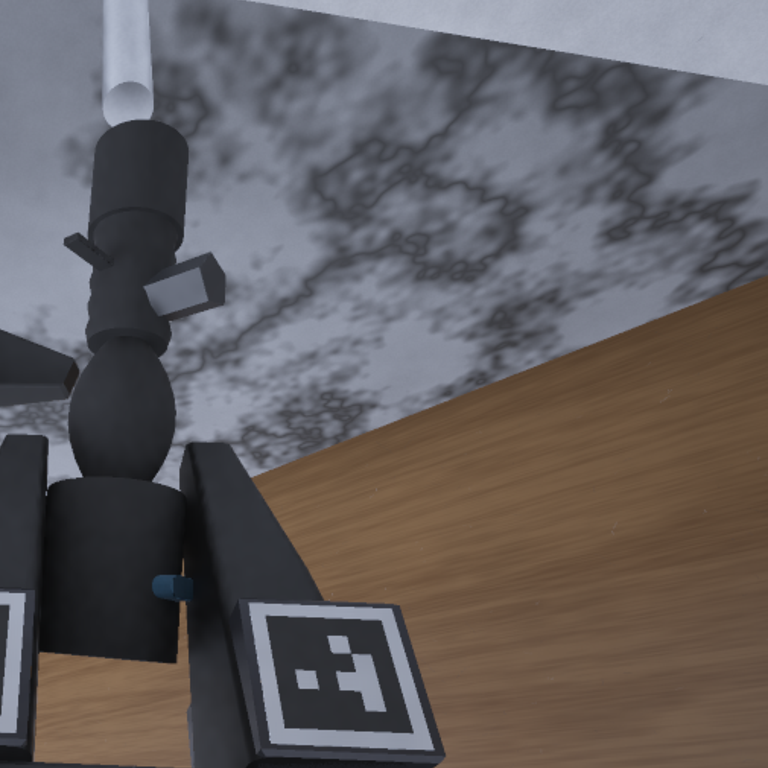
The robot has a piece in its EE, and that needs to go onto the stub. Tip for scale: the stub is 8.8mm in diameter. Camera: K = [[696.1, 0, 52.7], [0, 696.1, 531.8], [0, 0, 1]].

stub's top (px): (128, 107)
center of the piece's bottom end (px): (141, 153)
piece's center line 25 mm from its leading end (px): (131, 294)
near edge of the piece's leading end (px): (139, 117)
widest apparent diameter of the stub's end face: 52 px
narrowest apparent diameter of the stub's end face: 48 px
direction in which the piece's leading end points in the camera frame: [0.09, -0.98, 0.18]
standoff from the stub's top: 14 mm
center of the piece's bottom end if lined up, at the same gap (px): (129, 158)
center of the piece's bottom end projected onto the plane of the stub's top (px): (139, 102)
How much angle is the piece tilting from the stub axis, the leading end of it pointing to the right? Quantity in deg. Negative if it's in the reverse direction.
6
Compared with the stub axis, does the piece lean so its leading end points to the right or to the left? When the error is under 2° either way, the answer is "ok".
right
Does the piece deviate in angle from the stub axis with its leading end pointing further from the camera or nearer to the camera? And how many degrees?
nearer, 16°
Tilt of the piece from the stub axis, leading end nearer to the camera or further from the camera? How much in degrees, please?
nearer, 16°
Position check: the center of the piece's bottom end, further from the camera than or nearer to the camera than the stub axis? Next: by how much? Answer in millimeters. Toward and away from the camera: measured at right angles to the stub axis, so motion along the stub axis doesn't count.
nearer, 1 mm
